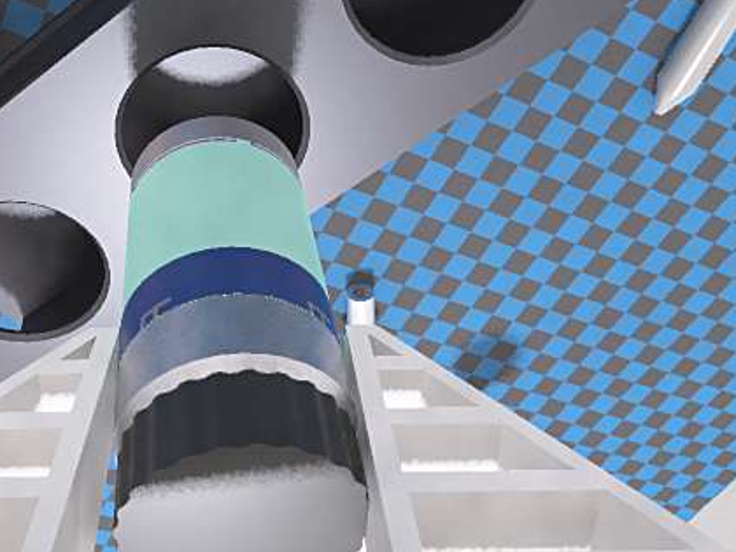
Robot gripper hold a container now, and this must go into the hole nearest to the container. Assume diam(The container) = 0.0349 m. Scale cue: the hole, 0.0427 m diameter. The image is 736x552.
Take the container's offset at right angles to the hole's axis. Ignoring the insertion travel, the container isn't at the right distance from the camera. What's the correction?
Move it farther from the camera.
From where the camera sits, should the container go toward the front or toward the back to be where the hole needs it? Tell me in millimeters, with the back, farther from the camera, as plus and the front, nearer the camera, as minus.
+1.2 mm
